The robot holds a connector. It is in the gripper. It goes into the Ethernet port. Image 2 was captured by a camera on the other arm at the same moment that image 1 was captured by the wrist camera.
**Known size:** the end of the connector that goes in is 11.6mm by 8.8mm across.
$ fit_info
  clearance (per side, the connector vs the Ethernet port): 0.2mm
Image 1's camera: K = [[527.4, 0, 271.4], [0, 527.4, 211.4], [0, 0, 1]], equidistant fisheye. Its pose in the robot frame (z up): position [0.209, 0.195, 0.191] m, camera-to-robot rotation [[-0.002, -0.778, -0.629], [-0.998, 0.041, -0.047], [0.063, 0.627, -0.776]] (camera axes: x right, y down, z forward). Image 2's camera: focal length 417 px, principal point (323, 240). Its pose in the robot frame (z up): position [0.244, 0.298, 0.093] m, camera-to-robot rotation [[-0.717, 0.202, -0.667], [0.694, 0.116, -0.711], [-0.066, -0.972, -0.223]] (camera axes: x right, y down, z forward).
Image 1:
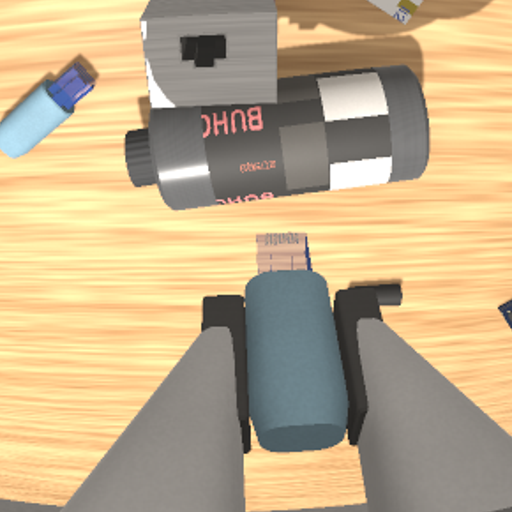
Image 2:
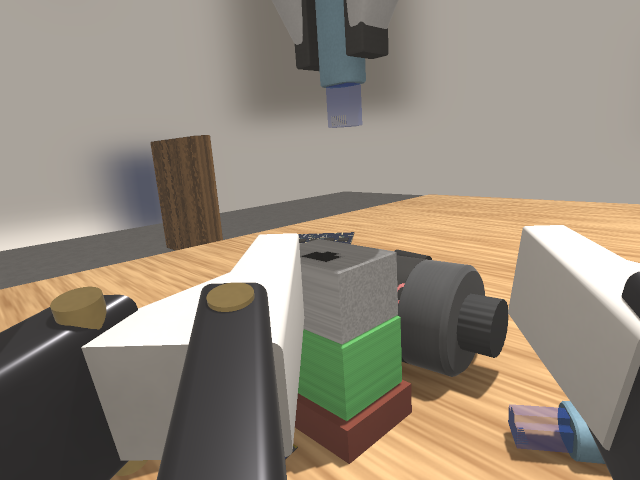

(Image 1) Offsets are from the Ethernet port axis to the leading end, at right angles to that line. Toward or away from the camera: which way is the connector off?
Away from the camera
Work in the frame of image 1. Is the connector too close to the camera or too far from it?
Too far
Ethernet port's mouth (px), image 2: (320, 256)
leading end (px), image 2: (345, 126)
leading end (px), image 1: (280, 242)
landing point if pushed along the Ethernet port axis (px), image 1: (270, 150)
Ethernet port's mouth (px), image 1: (203, 47)
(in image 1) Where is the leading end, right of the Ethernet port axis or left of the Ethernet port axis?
right
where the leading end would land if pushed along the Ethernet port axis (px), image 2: (350, 231)
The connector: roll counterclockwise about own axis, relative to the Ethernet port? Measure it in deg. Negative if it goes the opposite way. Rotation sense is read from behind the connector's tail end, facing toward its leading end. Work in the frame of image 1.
0
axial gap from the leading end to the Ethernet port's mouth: 40.6 mm
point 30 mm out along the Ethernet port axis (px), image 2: (314, 160)
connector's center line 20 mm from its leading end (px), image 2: (342, 70)
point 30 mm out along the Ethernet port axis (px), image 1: (196, 97)
